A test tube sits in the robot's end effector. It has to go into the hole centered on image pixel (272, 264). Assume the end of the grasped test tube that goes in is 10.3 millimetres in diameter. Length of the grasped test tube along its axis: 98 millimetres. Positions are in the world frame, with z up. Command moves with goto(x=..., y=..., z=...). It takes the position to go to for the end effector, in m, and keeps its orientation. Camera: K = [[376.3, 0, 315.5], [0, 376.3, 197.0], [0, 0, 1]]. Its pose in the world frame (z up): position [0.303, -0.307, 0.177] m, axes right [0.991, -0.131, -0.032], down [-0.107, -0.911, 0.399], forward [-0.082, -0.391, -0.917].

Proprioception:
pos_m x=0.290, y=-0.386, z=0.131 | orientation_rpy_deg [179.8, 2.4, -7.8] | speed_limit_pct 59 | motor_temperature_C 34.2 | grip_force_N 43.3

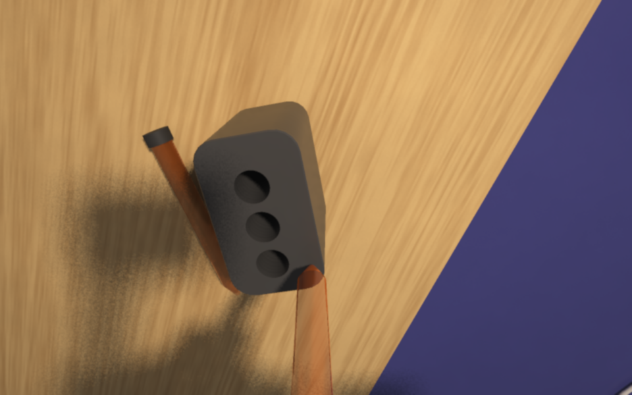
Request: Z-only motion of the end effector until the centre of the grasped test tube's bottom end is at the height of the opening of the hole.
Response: goto(x=0.290, y=-0.386, z=0.130)
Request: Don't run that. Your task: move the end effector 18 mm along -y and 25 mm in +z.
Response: goto(x=0.290, y=-0.404, z=0.156)
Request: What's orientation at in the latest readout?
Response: [179.8, 2.4, -7.8]
